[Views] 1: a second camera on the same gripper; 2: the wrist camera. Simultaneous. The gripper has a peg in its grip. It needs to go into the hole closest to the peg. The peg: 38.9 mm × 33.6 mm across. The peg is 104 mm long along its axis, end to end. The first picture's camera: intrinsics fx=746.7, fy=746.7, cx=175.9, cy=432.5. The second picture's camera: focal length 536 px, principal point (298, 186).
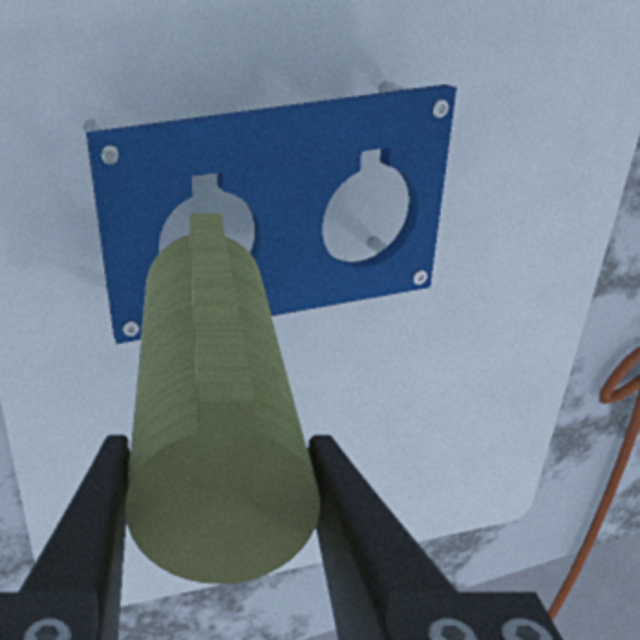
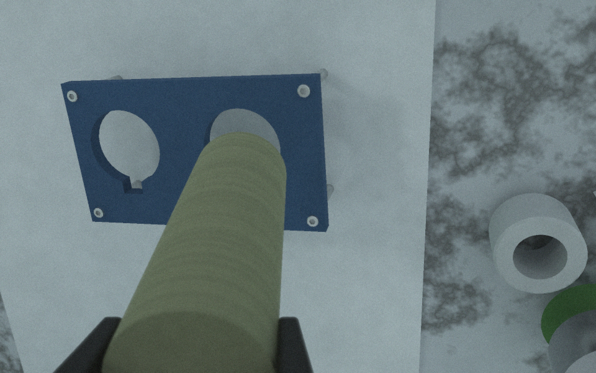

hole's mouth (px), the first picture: (210, 245)
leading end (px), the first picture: (203, 289)
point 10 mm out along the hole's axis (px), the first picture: (219, 255)
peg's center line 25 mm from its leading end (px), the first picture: (206, 325)
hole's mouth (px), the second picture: (241, 148)
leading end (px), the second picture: (241, 174)
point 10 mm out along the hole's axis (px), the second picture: (233, 155)
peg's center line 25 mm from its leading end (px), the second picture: (233, 204)
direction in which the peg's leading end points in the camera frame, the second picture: [0.00, -0.41, 0.91]
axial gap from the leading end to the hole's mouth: 33 mm
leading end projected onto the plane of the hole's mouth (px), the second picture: (267, 148)
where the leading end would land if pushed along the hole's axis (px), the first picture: (176, 250)
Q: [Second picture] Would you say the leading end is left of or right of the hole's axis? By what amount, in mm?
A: 11 mm right
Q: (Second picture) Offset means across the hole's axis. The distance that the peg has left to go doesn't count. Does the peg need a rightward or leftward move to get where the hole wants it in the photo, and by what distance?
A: Leftward, 11 mm
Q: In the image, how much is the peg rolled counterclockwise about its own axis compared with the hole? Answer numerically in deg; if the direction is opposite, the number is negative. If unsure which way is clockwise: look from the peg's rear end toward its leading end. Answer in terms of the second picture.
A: -4
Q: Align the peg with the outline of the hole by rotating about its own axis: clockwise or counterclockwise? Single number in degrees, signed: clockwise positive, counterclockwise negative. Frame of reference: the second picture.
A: -4
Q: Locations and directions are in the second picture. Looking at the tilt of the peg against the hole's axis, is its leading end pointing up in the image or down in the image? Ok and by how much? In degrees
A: 2° up
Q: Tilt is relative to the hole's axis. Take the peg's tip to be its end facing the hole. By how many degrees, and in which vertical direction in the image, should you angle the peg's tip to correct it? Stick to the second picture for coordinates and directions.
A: 2° down
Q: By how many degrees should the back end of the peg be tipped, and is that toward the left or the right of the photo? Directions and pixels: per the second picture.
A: 14°, toward the left.
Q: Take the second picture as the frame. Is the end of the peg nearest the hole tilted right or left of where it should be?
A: left
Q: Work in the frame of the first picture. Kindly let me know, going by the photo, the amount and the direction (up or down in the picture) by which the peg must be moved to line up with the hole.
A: Up, 1 mm
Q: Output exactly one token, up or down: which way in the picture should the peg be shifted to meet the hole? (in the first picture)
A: up
